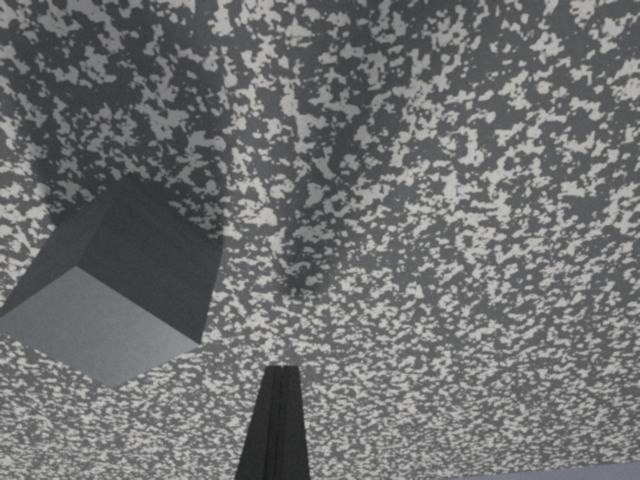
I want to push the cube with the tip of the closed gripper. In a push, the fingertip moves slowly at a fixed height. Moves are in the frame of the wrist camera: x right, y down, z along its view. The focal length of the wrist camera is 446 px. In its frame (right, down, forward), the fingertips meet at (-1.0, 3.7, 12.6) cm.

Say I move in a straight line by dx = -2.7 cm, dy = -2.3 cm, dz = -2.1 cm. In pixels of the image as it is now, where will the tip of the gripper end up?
(163, 300)

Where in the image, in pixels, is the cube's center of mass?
(120, 282)

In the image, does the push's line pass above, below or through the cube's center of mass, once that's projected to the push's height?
Through it

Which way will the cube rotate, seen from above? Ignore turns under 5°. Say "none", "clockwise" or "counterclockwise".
none

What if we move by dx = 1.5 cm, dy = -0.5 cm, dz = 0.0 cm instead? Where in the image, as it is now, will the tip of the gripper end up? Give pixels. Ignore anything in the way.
(337, 352)

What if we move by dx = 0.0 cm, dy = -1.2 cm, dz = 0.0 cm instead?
(283, 329)

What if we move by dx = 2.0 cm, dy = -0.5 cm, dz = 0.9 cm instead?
(350, 345)
